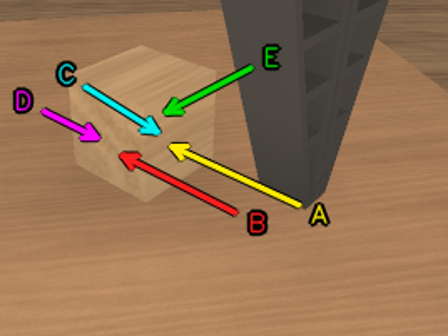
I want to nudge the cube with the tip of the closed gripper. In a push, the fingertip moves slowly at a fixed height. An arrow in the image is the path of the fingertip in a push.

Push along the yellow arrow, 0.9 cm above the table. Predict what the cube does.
It slides along with almost no turn.
